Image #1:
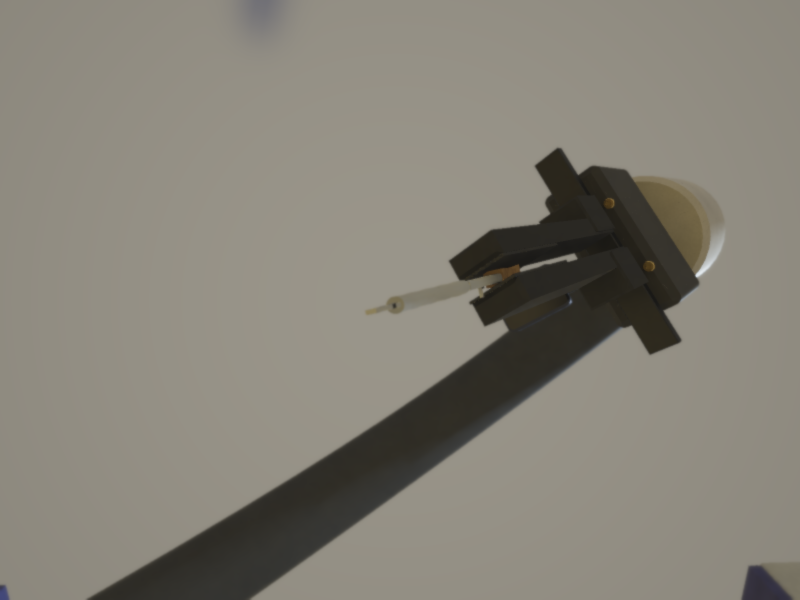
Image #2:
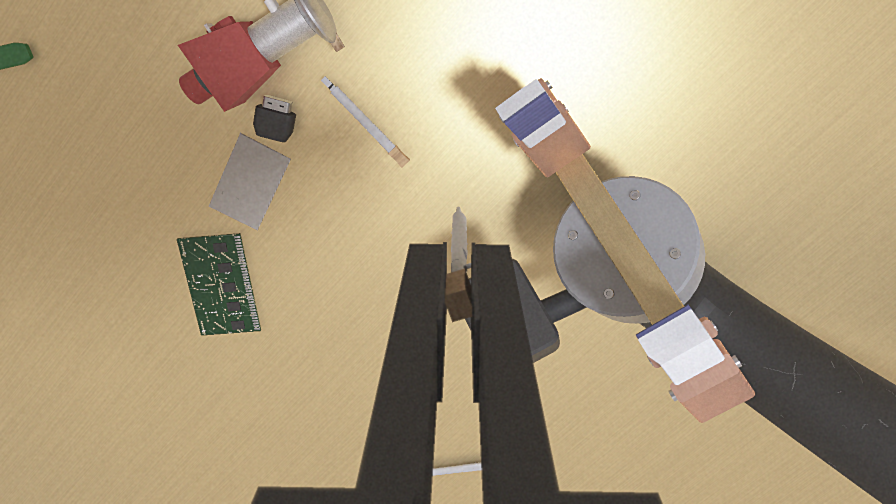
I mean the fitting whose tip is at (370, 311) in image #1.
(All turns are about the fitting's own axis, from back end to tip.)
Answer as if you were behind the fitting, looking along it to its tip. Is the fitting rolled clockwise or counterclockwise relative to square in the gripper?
Counterclockwise
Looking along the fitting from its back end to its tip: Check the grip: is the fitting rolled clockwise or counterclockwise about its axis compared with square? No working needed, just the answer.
Counterclockwise
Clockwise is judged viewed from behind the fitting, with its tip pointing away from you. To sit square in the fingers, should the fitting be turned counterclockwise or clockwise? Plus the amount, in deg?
Clockwise, 19°
